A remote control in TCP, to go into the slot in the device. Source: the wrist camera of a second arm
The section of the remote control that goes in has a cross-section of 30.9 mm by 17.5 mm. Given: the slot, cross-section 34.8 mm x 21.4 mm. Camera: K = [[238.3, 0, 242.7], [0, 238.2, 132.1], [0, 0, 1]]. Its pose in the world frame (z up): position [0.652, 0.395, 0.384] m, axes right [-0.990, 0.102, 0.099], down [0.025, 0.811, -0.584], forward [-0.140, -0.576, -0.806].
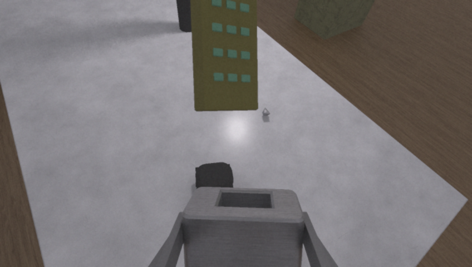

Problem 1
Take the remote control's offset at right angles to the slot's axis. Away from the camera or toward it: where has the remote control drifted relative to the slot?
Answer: Toward it
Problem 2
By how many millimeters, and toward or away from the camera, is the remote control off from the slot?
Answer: 15.7 mm toward the camera.
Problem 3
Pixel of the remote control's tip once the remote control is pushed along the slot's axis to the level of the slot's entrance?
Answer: (227, 210)
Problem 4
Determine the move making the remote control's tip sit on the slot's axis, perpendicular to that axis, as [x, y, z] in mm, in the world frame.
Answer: [-13.4, -10.6, -9.5]
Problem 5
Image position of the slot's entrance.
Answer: (245, 198)
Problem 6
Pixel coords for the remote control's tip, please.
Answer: (226, 110)
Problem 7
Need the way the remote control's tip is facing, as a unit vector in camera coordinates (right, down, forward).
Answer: [0.02, 1.00, 0.09]
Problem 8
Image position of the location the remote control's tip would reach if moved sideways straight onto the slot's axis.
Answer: (246, 107)
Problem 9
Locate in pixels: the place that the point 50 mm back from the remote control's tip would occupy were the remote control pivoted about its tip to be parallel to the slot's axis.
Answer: (225, 13)
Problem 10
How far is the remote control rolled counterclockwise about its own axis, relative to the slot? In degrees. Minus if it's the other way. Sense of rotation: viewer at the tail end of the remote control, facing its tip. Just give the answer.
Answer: 31
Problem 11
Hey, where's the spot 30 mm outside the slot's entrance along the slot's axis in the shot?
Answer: (245, 155)
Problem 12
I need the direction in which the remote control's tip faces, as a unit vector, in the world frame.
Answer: [-0.01, 0.76, -0.65]
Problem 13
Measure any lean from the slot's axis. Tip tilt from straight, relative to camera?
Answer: 7° toward the camera.
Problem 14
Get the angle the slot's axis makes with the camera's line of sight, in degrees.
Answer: 62°
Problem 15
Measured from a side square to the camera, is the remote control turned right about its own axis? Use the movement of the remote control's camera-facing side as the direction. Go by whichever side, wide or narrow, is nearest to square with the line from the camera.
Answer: yes
